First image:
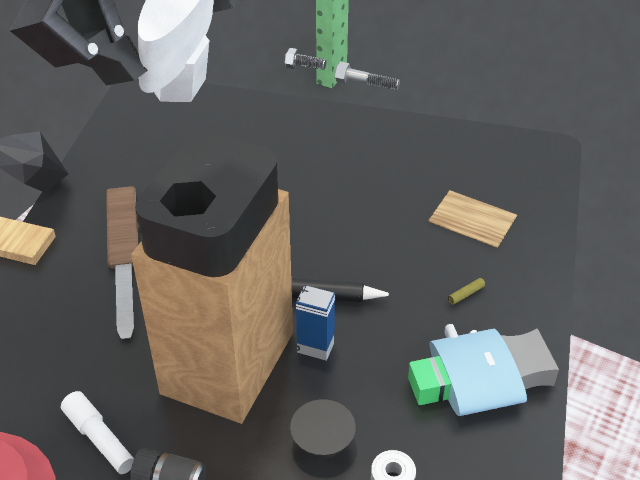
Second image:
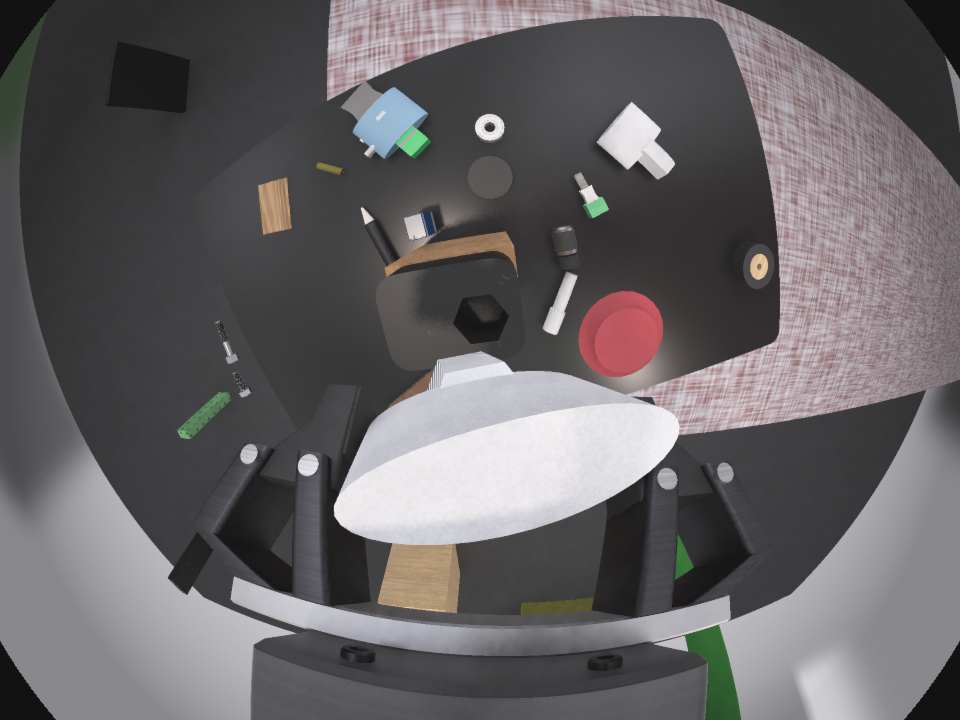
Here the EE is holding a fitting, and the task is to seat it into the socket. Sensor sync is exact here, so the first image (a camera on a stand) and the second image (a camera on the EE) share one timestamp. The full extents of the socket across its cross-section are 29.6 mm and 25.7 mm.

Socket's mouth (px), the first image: [188, 198]
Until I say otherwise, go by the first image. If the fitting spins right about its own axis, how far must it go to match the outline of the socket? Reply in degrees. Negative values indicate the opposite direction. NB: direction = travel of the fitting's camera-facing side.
0
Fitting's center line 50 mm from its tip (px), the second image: [501, 443]
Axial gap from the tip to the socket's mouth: 73.2 mm
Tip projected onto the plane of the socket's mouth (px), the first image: [190, 195]
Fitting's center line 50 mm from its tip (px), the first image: [177, 14]
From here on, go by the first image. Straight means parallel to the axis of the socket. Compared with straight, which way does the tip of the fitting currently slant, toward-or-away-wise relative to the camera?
Away from the camera
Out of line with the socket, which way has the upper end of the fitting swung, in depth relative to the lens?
Toward the lens
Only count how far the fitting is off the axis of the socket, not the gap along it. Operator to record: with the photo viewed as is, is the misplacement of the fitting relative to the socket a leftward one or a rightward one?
Rightward
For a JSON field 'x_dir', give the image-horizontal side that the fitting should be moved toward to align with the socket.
left
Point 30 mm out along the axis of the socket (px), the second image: [478, 341]
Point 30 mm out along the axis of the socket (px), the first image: [182, 154]
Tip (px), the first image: [174, 80]
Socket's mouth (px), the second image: [480, 319]
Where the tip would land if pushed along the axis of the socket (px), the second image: [476, 320]
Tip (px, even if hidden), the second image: [465, 392]
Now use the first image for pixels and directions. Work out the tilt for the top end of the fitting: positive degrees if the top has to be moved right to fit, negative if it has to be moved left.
-6°
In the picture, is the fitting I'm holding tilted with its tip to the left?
Yes
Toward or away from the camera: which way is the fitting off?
Away from the camera
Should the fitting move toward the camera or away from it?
toward
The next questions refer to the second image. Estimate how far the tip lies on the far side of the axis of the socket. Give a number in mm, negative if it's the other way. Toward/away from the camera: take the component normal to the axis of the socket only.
0.8
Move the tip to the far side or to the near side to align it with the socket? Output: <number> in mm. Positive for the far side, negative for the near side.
-0.8
